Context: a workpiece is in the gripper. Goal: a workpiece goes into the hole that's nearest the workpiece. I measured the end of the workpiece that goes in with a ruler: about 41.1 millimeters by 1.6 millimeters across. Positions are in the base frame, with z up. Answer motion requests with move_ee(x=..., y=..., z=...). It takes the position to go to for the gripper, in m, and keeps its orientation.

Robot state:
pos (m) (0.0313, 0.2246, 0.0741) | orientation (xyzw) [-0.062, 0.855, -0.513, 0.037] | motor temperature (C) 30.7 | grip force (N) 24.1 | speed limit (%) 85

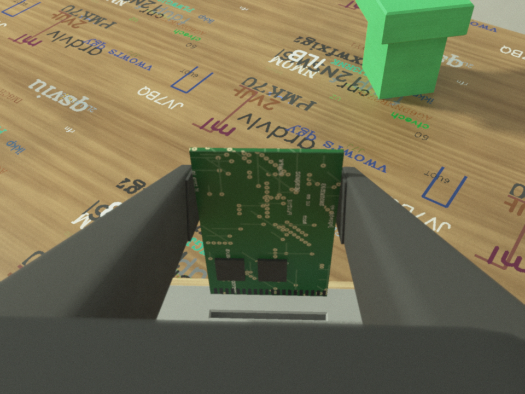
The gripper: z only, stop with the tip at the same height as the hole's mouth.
move_ee(x=0.0313, y=0.2246, z=0.0641)
